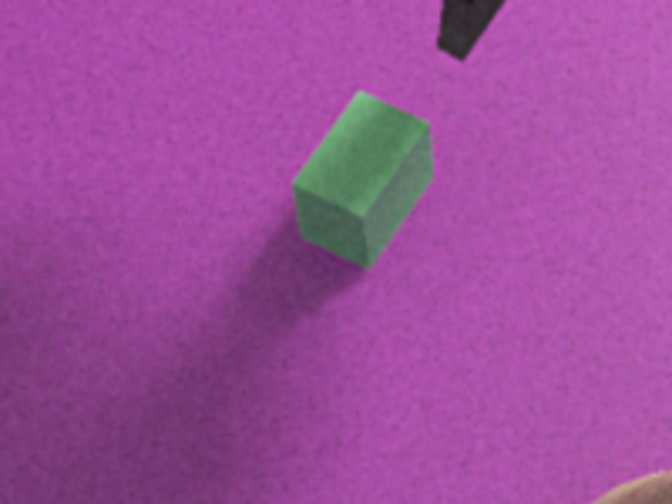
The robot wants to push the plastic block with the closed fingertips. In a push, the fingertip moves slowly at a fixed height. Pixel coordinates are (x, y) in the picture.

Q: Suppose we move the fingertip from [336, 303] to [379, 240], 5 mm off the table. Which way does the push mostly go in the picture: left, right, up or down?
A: up

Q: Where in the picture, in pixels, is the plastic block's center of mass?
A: [364, 180]

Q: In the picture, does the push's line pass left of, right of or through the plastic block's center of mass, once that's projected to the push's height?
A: Right of it

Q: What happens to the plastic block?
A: It slides, and turns counterclockwise by about 20° (seen from above).
